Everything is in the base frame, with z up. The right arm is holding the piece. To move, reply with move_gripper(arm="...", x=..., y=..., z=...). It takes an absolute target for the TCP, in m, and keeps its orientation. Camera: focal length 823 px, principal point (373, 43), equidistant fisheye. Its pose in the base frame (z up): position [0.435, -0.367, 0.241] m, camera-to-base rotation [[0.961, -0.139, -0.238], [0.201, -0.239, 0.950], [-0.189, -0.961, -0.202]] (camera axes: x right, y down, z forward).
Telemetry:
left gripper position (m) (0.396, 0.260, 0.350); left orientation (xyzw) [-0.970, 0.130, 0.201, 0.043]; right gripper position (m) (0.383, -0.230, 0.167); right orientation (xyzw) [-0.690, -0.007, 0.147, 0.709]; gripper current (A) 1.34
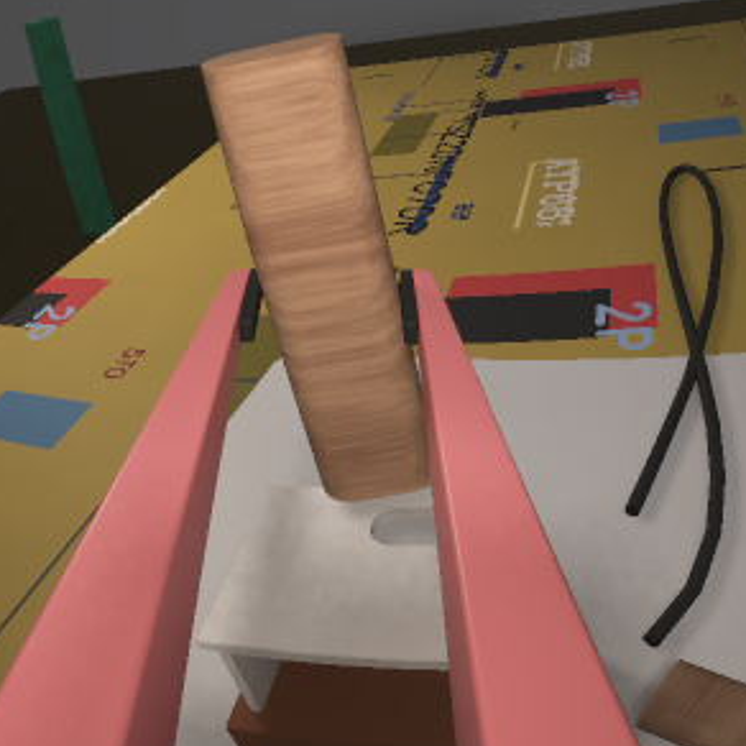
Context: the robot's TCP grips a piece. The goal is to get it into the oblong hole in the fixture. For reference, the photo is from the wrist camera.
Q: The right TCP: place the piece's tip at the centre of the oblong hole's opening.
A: move_gripper(arm="right", x=0.382, y=-0.211, z=0.130)
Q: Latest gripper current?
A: 1.34 A
